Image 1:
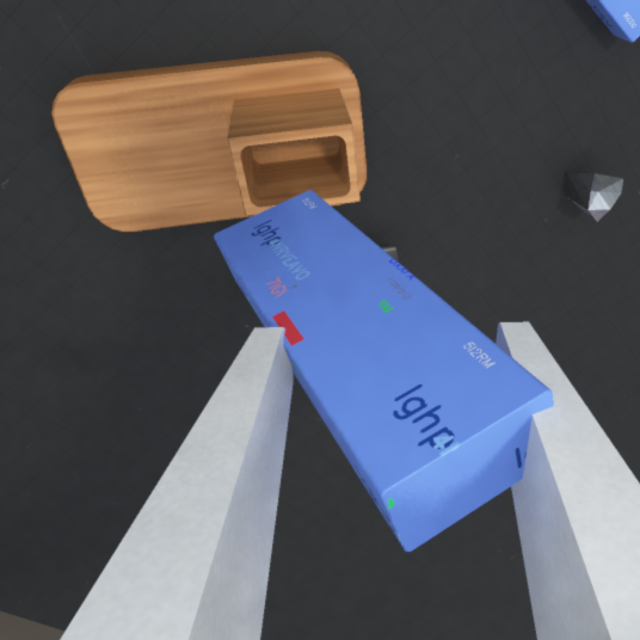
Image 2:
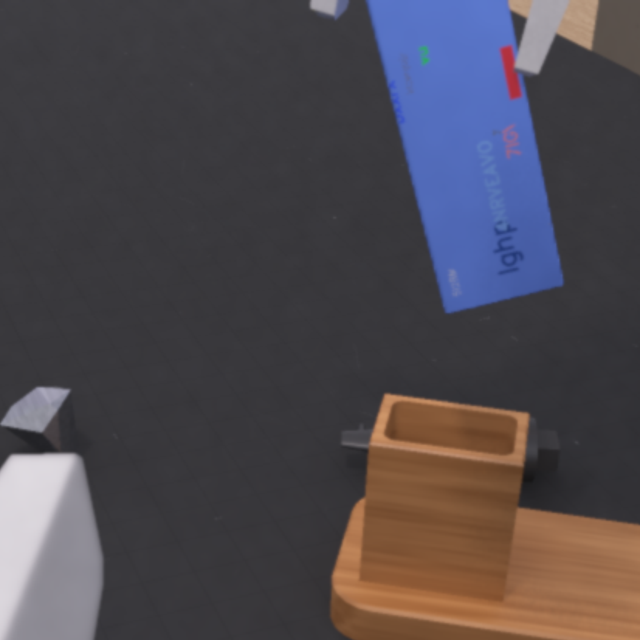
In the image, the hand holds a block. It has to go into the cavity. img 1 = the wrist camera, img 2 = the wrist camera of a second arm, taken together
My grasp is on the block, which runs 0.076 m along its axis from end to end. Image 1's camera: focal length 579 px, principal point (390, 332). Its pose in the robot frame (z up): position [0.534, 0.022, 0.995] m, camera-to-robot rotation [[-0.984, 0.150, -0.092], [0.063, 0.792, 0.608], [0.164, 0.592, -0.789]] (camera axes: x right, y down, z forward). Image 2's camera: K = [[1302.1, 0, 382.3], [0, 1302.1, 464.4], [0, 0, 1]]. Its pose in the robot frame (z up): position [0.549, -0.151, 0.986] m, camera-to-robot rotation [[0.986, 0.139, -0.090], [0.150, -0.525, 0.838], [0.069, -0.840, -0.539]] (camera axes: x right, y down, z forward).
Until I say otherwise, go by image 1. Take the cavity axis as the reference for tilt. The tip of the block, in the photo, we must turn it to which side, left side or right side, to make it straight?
right
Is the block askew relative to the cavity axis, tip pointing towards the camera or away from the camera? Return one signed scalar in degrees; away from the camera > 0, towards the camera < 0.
5
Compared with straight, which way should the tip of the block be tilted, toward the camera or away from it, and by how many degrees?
Toward the camera, 5°
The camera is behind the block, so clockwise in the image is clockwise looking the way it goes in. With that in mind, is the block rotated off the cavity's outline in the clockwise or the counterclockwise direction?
It's rotated off in the counterclockwise direction.
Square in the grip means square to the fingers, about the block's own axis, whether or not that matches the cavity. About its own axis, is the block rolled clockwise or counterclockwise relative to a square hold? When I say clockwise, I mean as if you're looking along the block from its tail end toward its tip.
counterclockwise
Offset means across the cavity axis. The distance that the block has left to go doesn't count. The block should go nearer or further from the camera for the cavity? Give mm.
Nearer, 1.9 mm.
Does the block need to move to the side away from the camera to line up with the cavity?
No
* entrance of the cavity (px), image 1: (297, 172)
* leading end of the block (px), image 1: (274, 236)
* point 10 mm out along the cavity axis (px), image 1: (298, 187)
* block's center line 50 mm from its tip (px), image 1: (378, 358)
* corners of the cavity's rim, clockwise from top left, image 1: (238, 147), (344, 134), (351, 195), (252, 208)
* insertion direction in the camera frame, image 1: [-0.16, -0.59, 0.79]
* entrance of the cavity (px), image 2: (451, 427)
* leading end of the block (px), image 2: (501, 286)
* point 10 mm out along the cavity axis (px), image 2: (456, 384)
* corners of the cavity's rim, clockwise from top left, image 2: (393, 399), (518, 416), (513, 457), (381, 438)
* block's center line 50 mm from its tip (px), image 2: (442, 26)
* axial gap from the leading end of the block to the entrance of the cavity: 31.9 mm
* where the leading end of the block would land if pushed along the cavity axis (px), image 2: (482, 428)
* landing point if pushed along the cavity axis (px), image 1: (273, 179)
